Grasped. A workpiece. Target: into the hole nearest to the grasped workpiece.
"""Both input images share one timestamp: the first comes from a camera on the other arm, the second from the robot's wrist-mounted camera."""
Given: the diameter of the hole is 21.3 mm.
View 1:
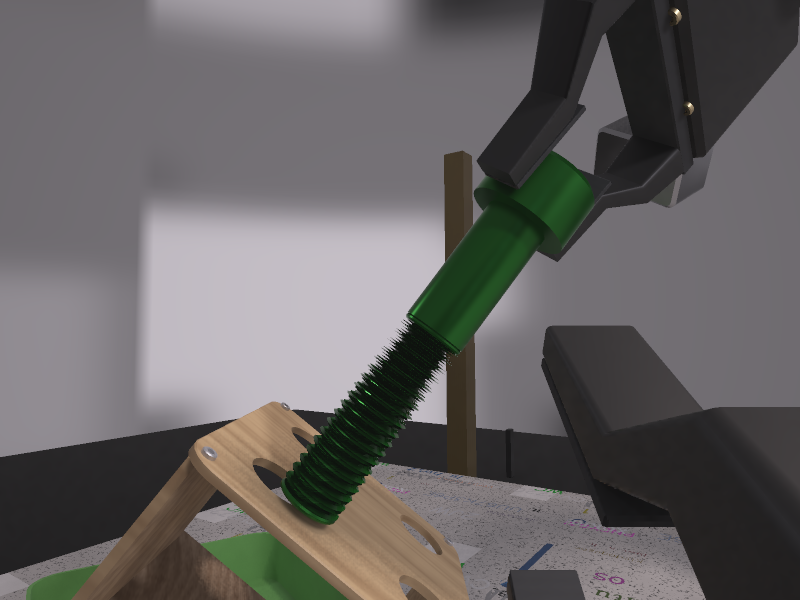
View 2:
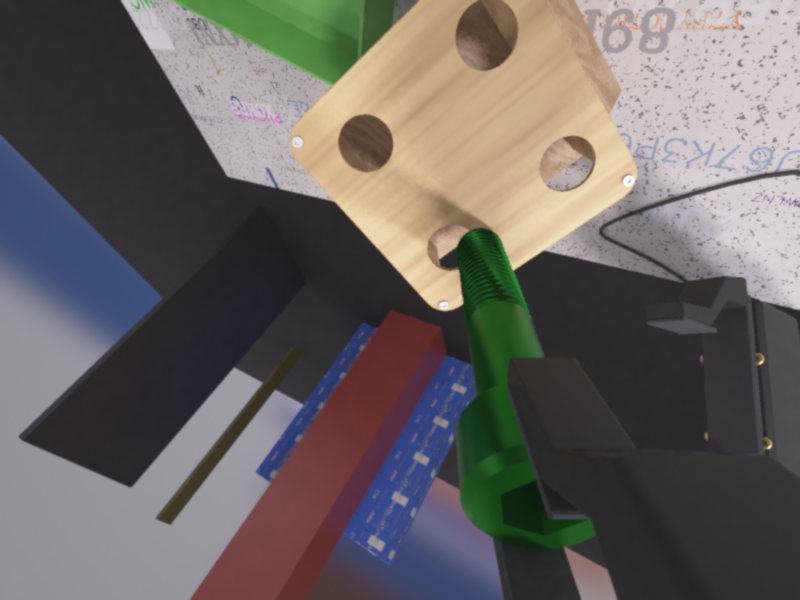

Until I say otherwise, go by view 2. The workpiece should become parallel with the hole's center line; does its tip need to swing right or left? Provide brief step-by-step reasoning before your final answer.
Tip at x=479, y=248
50 mm back along its center line: x=494, y=311
If it were straight, that would be at x=500, y=309
The difference has a component of 5.7 px left
At about 3.16 px/mm, that's 5.7 / 3.16 = 1.8 mm
Its back end leans asin(1.8 / 50) = 2° that way, so its tip points right
=> left

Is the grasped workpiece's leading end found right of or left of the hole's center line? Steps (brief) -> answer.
Tip at x=479, y=248, hole at x=451, y=248
Gap along the axis ≈ 2.4 mm
Pushed straight in, it lands at x=478, y=246
Its miss has a component of 26.1 px right
Scale that way ≈ 2.36 px/mm
Offset = 26.1 / 2.36 = 11.1 mm
=> right
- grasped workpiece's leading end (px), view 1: x=307, y=502
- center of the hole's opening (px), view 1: x=281, y=482
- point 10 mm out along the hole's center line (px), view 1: x=303, y=455
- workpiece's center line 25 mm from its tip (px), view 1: x=360, y=431
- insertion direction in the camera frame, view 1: [-0.63, 0.78, -0.05]
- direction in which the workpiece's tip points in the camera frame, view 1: [-0.60, 0.80, -0.06]
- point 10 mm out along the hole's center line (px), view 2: x=453, y=257
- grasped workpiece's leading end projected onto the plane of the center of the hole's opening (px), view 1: x=301, y=509
